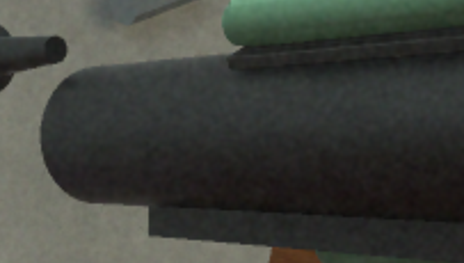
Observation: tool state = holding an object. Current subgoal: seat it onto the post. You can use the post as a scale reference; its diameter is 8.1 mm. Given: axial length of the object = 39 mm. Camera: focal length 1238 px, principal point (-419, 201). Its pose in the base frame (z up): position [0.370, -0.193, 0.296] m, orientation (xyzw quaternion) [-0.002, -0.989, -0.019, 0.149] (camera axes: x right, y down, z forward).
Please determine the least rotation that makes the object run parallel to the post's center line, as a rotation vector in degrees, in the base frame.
[0, 0, 0]
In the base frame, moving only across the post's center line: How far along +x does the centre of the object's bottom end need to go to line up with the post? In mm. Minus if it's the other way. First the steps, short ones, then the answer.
Move down in the image ≈ -7.8 mm, along [-0.07, 1.00, 0.00]
Move farther from the camera ≈ -3.3 mm, along [-1.00, -0.07, 0.00]
x: -7.8 × -0.07 + -3.3 × -1.0 = 3.8 mm
=> +3.8
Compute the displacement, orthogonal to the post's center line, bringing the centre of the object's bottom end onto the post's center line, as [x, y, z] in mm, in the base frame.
[3.8, -7.5, 0.0]
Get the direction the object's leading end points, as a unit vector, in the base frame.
[0.00, 0.00, -1.00]
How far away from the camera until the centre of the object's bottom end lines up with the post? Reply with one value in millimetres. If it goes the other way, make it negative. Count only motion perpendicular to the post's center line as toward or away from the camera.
-3.3
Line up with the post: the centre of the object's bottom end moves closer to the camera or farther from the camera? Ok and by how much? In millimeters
Closer, 3.3 mm
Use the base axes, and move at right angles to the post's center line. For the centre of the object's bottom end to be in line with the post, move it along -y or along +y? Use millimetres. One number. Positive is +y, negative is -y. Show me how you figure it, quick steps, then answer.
Move down in the image ≈ -7.8 mm, along [-0.07, 1.00, 0.00]
Move farther from the camera ≈ -3.3 mm, along [-1.00, -0.07, 0.00]
y: -7.8 × 1.0 + -3.3 × -0.07 = -7.6 mm
=> -7.6
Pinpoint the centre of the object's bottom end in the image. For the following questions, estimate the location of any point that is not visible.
(95, 135)
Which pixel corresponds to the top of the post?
(55, 49)
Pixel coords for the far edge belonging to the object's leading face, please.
(151, 130)
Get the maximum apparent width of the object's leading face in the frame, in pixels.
137 px
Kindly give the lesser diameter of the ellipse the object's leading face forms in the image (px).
113 px
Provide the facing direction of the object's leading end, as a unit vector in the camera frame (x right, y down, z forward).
[-0.29, -0.04, 0.95]
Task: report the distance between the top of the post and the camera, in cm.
11.7 cm
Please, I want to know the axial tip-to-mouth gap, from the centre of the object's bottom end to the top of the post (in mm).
0.7 mm
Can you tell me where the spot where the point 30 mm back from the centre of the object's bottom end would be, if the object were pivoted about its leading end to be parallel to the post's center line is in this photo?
(412, 128)
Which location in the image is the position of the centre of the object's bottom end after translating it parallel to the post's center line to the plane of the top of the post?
(90, 135)
